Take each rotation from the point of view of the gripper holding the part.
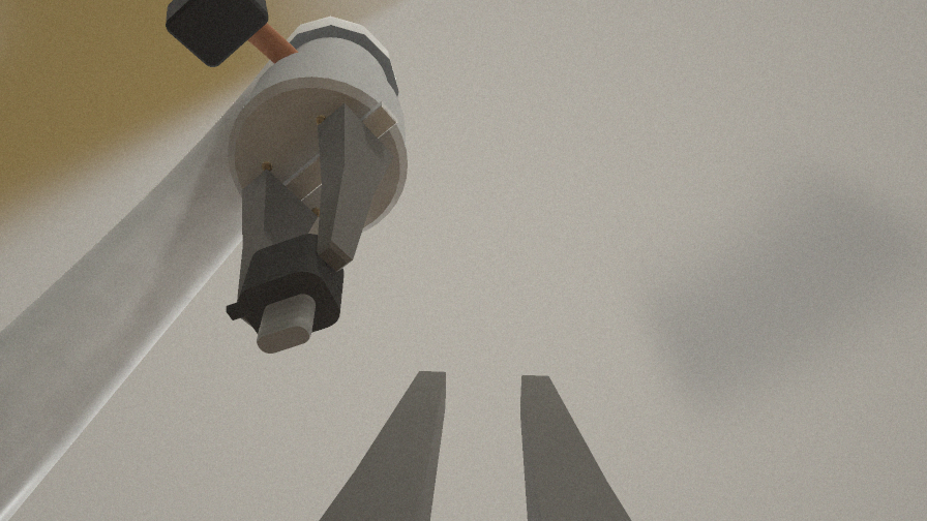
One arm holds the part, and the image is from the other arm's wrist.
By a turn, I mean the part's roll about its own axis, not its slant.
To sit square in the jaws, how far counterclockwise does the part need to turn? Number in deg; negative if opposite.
-19
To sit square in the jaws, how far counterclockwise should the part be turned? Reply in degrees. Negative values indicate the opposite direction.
-19
